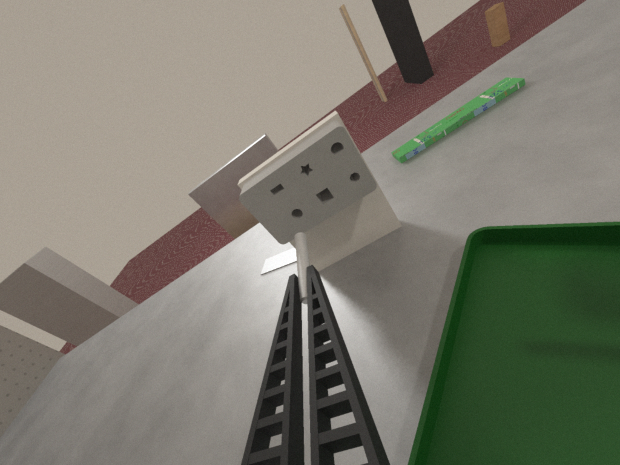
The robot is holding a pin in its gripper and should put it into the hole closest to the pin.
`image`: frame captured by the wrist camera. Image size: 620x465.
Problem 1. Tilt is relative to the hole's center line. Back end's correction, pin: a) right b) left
b
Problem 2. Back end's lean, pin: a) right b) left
a
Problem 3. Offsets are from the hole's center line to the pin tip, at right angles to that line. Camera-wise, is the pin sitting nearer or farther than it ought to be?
farther
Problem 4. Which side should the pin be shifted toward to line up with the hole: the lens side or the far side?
the lens side
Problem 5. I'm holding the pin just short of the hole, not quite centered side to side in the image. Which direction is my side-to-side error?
Rightward.
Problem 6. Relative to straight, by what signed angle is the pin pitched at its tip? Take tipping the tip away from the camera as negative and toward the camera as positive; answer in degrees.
+14.8°
